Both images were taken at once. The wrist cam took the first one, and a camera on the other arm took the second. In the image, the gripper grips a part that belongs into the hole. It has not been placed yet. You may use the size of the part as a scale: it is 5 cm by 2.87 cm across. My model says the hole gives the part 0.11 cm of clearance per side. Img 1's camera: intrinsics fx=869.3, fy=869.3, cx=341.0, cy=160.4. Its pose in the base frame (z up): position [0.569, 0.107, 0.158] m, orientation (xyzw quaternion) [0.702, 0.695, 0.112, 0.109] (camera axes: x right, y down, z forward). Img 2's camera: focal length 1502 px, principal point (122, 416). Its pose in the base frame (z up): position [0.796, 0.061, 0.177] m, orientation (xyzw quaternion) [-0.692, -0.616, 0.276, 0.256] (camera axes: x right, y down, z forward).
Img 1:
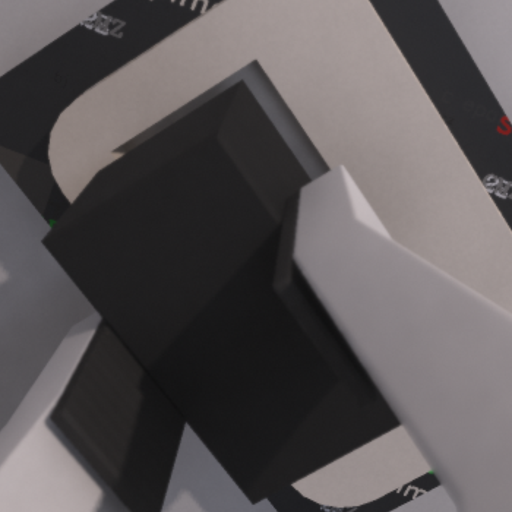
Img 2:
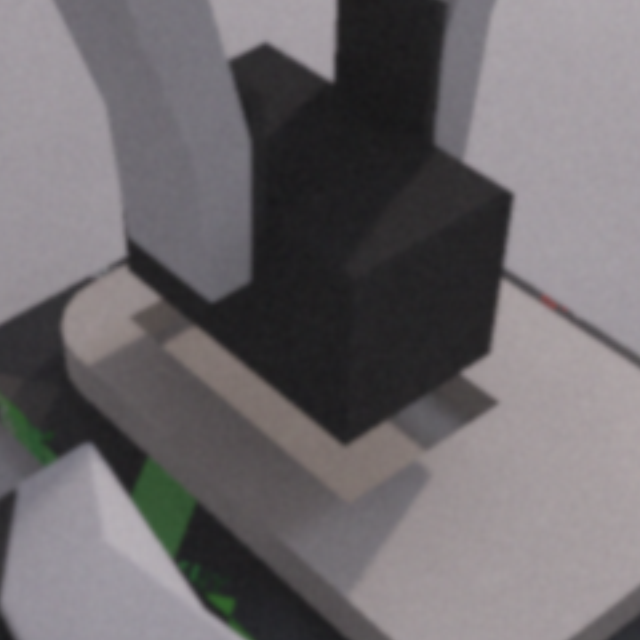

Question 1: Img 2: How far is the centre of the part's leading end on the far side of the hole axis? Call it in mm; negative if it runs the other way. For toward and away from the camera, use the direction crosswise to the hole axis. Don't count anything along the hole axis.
0

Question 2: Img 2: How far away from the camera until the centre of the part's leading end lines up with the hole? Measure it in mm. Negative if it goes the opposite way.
0

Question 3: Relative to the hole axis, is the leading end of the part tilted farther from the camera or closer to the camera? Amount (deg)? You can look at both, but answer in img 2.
0°

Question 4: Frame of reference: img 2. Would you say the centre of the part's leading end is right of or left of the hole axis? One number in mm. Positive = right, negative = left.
-1

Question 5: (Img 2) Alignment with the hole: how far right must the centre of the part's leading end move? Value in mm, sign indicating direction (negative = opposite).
1
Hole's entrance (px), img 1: (266, 224)
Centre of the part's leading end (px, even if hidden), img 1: (256, 244)
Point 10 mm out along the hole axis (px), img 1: (261, 247)
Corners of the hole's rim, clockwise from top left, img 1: (110, 152), (256, 58), (414, 293), (275, 372)
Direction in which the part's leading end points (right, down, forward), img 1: [-0.01, -0.31, 0.95]
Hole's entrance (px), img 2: (307, 358)
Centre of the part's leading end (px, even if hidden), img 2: (301, 314)
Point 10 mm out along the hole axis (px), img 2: (308, 310)
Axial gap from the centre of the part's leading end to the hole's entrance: 9 mm
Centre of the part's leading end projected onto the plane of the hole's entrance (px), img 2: (300, 358)
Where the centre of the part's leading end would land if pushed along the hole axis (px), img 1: (260, 223)
